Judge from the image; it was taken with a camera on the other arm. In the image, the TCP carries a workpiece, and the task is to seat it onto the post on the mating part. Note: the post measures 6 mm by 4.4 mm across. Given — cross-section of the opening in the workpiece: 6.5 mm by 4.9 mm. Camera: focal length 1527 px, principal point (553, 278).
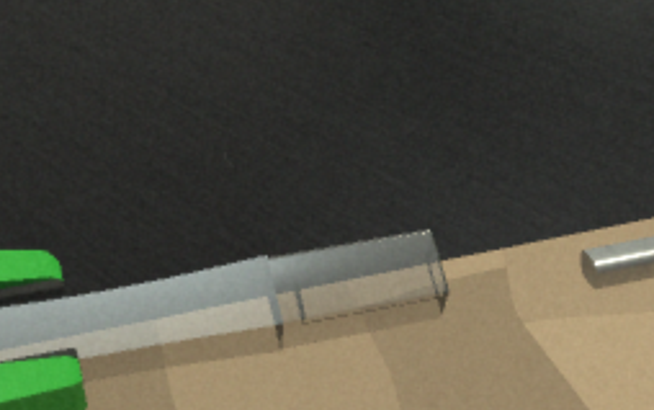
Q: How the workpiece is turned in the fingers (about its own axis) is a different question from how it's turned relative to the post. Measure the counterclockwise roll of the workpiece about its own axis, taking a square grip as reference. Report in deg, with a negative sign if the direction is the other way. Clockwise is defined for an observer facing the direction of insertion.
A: -20
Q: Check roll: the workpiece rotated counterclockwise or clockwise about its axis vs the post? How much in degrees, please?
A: 36° clockwise
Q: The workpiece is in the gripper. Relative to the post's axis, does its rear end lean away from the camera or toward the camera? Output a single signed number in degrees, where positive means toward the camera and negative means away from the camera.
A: -1
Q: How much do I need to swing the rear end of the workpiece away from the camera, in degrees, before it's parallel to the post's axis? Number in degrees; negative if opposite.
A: -1
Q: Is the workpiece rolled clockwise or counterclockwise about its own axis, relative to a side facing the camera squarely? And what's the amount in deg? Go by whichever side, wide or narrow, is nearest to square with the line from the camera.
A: 24° counterclockwise
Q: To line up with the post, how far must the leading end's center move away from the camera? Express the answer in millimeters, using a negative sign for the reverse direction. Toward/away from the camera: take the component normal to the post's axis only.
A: -7.5
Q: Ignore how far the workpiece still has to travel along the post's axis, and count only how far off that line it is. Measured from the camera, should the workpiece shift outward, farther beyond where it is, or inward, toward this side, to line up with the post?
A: Inward
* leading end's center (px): (437, 273)
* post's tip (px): (589, 269)
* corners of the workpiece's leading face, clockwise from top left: (431, 227), (450, 292), (442, 319), (424, 255)
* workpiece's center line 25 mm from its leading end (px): (259, 306)
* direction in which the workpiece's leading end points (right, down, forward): [0.94, -0.18, 0.29]
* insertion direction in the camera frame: [0.94, -0.18, 0.30]
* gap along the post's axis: 19.6 mm
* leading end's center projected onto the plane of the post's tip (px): (567, 248)
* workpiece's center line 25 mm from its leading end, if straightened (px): (259, 307)
